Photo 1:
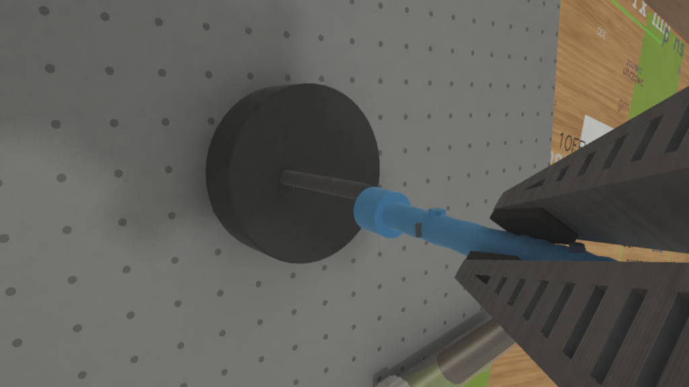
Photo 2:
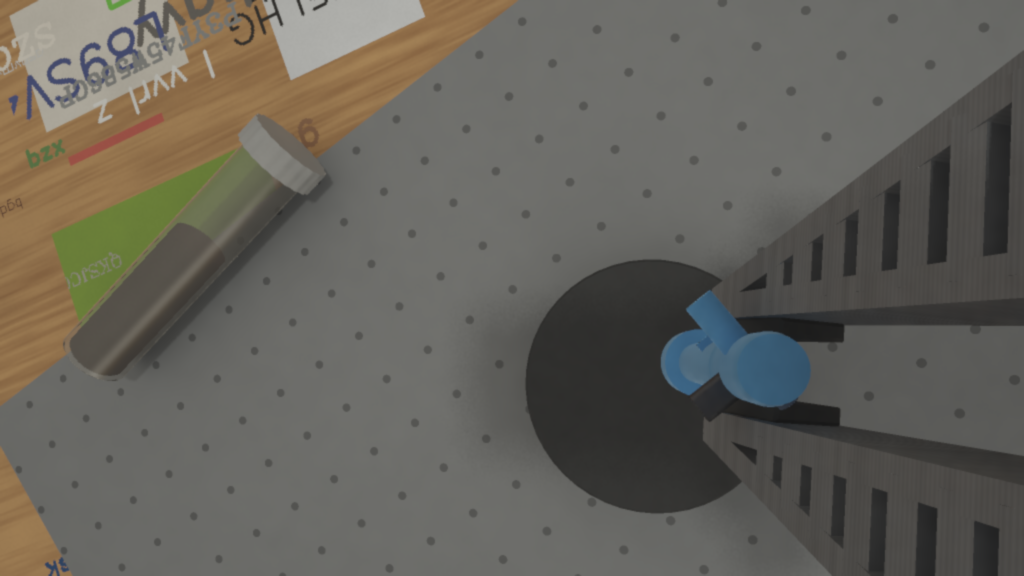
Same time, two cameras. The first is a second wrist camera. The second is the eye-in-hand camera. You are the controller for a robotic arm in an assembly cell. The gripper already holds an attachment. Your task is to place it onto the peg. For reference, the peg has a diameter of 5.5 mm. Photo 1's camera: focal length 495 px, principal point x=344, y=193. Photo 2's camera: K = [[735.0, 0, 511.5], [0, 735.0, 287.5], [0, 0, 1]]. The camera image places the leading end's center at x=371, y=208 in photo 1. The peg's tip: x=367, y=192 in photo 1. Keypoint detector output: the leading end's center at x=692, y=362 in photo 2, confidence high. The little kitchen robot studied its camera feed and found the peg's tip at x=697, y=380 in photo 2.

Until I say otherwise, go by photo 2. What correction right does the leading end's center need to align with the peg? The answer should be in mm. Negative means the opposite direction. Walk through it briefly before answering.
Leading end at x=692, y=362, peg at x=697, y=380
Gap along the axis ≈ 3.8 mm
Pushed straight on, it lands at x=691, y=361
Its miss has a component of 5.4 px left
Scale that way ≈ 4.75 px/mm
Offset = 5.4 / 4.75 = 1.1 mm
Answer: +1.1
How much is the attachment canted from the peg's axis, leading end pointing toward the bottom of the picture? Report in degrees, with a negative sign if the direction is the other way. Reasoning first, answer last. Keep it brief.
Leading end at x=692, y=362
50 mm back along its center line: x=734, y=366
If it were straight, that would be at x=708, y=390
The difference has a component of 24.6 px toward the top of the picture
At about 6.91 px/mm, that's 24.6 / 6.91 = 3.6 mm
Its rear end leans asin(3.6 / 50) = 4° that way, so its leading end points toward the bottom of the picture
Answer: +4
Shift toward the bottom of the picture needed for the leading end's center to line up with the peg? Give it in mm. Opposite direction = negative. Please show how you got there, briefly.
Leading end at x=692, y=362, peg at x=697, y=380
Gap along the axis ≈ 3.8 mm
Pushed straight on, it lands at x=691, y=361
Its miss has a component of 19.4 px toward the top of the picture
Scale that way ≈ 4.62 px/mm
Offset = 19.4 / 4.62 = 4.2 mm
Answer: +4.2
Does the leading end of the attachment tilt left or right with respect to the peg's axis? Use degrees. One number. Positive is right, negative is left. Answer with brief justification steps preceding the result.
Leading end at x=692, y=362
50 mm back along its center line: x=734, y=366
If it were straight, that would be at x=708, y=390
The difference has a component of 27.0 px right
At about 7.15 px/mm, that's 27.0 / 7.15 = 3.8 mm
Its rear end leans asin(3.8 / 50) = 4° that way, so its leading end points left
Answer: -4
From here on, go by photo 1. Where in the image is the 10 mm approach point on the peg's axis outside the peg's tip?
x=389, y=197
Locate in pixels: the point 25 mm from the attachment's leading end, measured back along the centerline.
x=427, y=225
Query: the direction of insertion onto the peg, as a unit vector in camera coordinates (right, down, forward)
[-0.61, -0.13, 0.78]
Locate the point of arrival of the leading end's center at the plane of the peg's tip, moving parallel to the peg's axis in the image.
x=363, y=206
